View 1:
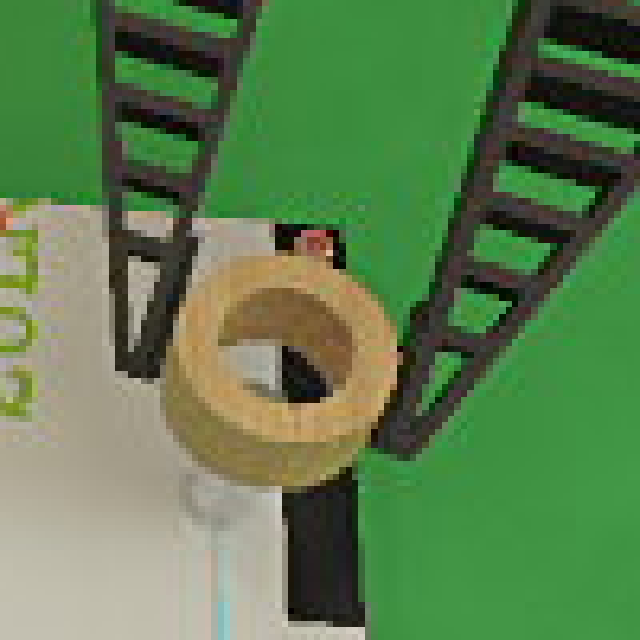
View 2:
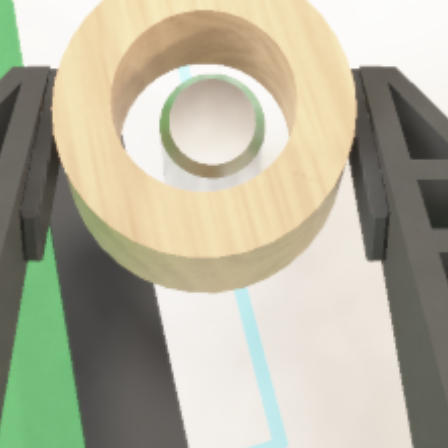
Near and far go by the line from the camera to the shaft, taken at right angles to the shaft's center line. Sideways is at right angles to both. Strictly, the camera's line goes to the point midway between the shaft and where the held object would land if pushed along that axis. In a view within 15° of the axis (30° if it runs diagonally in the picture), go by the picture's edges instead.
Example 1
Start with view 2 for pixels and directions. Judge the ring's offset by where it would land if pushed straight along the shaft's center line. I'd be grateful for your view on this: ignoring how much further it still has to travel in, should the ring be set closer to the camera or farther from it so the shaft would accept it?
farther
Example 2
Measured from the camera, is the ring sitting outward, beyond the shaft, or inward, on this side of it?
Inward
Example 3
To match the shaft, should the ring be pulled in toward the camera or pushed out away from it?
Pushed out
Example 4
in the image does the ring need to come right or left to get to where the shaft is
right
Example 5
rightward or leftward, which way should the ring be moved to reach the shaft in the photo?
rightward
